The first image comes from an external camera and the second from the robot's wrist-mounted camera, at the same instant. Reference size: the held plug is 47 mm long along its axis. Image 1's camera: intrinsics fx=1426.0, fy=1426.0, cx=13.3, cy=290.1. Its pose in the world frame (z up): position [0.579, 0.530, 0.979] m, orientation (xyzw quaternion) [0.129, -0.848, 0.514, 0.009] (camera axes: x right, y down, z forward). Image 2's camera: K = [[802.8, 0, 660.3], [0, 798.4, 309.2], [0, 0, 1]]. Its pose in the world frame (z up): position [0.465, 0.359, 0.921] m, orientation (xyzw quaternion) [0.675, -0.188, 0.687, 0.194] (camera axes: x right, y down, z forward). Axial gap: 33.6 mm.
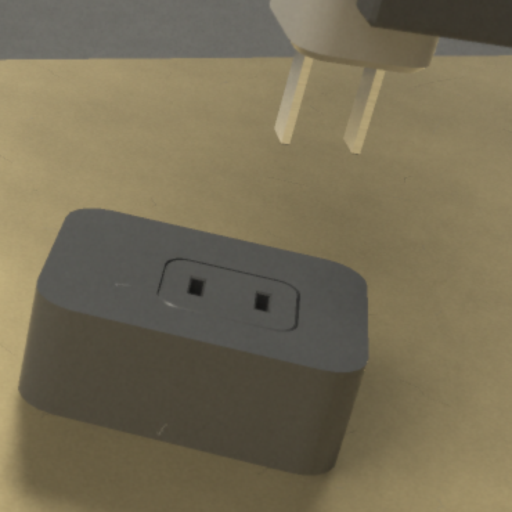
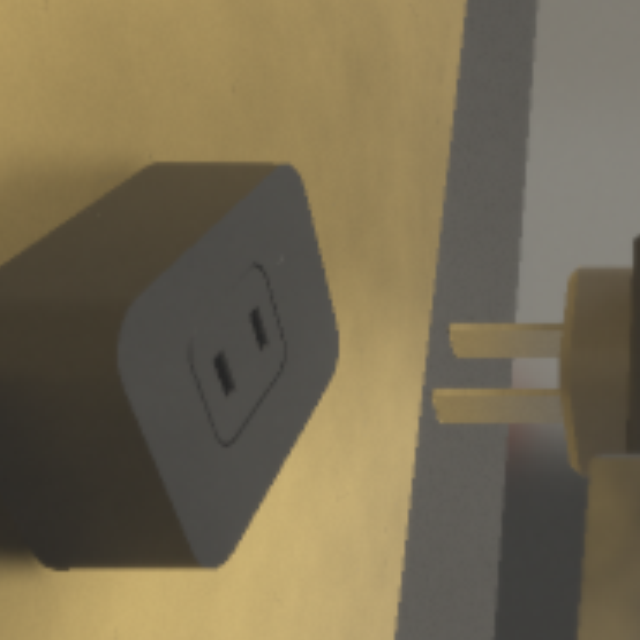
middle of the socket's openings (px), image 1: (229, 293)
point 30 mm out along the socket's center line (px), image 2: (433, 352)
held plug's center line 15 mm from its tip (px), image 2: (544, 372)
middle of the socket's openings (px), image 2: (242, 352)

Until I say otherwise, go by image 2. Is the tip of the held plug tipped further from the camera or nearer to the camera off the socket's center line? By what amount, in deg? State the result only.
1° further

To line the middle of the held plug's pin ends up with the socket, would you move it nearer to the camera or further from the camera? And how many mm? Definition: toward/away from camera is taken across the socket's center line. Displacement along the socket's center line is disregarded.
7.7 mm further

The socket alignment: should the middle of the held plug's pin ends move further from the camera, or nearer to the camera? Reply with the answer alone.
further

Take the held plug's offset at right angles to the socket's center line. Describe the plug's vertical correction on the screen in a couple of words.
Move it up

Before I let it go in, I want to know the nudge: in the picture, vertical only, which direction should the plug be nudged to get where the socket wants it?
Up
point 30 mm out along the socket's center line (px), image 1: (266, 147)
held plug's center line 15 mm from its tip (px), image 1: (339, 63)

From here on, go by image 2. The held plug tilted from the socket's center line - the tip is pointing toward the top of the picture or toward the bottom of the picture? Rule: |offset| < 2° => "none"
none
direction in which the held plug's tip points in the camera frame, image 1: [-0.16, 0.86, 0.48]
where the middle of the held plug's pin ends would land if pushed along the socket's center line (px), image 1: (271, 308)
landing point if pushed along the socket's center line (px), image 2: (216, 371)
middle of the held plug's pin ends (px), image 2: (443, 372)

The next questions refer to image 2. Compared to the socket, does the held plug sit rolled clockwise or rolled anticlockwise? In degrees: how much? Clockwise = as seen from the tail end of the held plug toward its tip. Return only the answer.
14° anticlockwise
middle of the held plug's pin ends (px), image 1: (316, 143)

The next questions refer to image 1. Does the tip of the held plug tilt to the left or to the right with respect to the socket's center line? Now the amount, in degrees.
1° left

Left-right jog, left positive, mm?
8.2 mm

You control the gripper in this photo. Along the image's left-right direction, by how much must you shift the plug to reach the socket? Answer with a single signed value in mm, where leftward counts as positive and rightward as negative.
+8.2 mm
